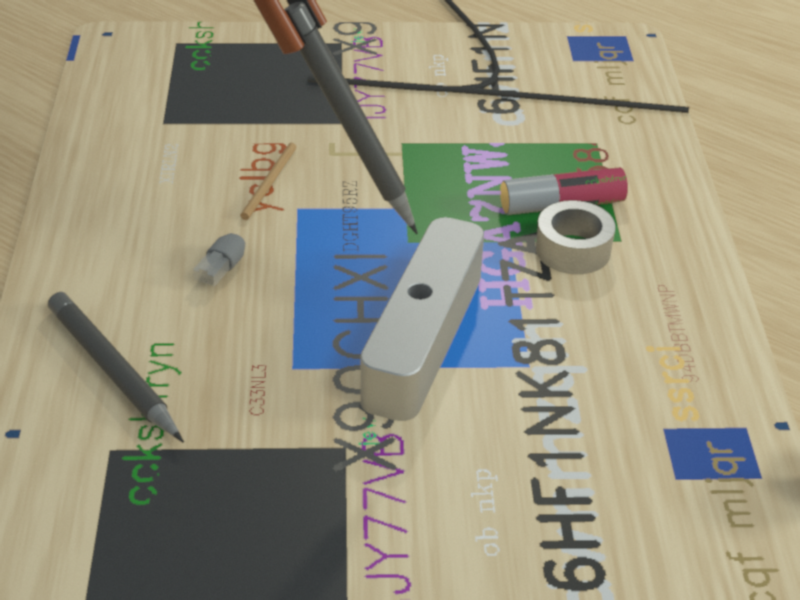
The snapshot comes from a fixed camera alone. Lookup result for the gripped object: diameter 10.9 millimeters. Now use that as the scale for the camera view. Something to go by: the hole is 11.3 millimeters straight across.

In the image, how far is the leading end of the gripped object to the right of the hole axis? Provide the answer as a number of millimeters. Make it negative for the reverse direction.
-2.4
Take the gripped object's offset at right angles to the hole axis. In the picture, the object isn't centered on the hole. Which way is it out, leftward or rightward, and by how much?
Leftward, 2.4 mm
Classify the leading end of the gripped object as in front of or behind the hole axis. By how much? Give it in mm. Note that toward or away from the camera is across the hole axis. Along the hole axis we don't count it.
5.1 mm in front
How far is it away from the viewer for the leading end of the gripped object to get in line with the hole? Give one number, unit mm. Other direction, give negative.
5.1
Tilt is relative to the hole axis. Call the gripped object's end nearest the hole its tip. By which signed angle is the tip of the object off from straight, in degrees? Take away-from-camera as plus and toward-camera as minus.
-8°
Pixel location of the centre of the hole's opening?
[419, 291]
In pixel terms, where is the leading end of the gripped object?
[416, 233]
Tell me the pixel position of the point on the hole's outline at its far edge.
[420, 283]
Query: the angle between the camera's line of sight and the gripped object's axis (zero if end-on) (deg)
64
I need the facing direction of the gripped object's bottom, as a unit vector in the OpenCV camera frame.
[0.44, 0.76, 0.47]
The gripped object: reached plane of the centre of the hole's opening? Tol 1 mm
no
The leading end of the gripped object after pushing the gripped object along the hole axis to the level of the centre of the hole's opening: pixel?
[414, 298]
